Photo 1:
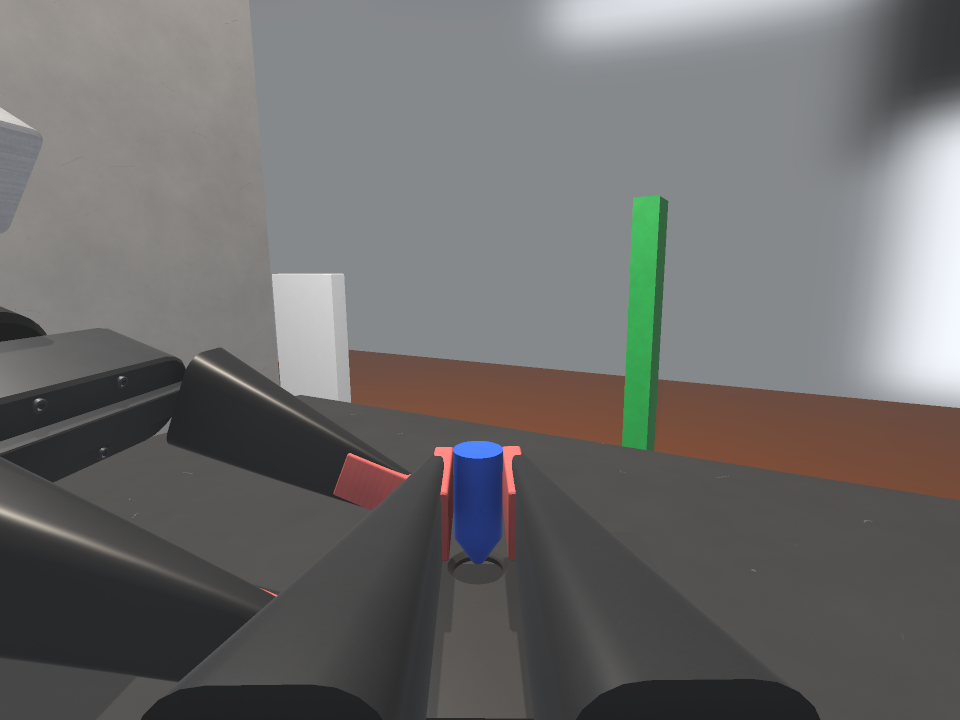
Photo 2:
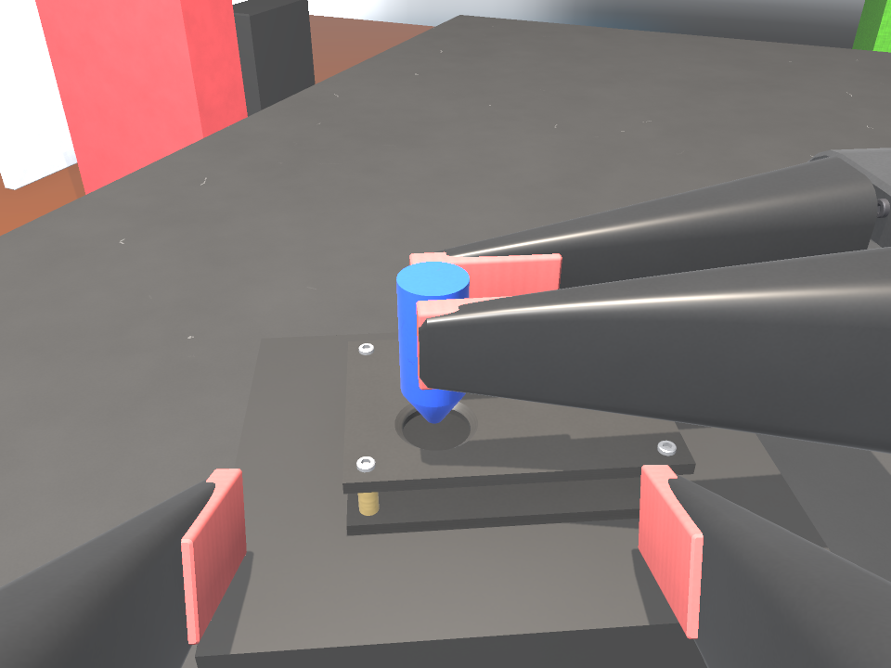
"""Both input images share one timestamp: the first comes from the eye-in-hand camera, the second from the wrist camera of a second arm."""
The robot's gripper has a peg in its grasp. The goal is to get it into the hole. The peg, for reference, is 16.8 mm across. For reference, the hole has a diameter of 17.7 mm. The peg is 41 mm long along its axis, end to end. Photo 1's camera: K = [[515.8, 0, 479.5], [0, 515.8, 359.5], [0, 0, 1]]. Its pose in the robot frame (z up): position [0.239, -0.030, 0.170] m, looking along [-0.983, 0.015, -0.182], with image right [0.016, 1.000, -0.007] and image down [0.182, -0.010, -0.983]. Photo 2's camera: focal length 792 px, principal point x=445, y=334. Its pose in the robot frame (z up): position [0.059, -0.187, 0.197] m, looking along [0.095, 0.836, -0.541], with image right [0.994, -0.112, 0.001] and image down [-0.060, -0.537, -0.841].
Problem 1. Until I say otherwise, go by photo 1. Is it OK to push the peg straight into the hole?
Yes. It's lined up and straight, so push it straight in.

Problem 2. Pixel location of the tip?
x=478, y=560

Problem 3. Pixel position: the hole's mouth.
x=478, y=565

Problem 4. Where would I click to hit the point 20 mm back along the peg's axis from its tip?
x=478, y=507

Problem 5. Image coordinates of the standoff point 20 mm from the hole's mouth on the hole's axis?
x=477, y=512

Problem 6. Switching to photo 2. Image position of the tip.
x=434, y=418

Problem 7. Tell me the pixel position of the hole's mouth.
x=436, y=422

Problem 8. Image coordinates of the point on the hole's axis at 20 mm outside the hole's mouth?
x=435, y=359

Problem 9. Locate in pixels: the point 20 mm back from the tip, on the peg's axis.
x=433, y=353

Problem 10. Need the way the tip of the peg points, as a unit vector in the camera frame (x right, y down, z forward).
[0.00, 0.84, 0.54]

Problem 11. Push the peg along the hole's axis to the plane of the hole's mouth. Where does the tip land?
x=434, y=423

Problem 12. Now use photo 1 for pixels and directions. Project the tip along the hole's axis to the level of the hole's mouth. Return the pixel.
x=478, y=564
